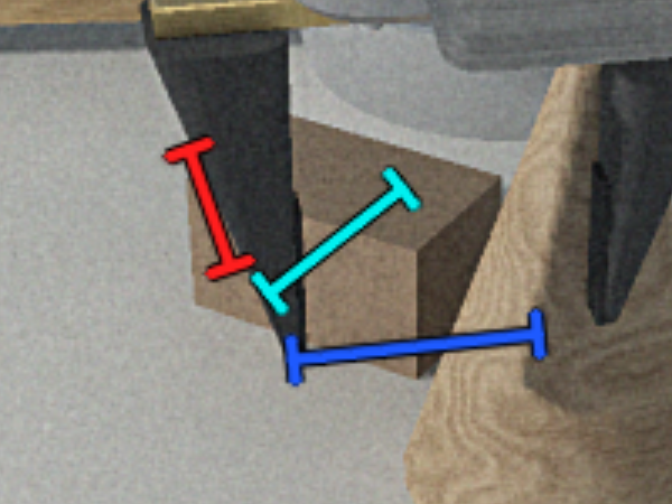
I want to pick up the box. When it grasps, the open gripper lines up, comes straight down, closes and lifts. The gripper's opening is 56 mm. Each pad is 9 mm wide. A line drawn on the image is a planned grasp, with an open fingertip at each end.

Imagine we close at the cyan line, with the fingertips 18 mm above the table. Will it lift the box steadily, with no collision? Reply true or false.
true
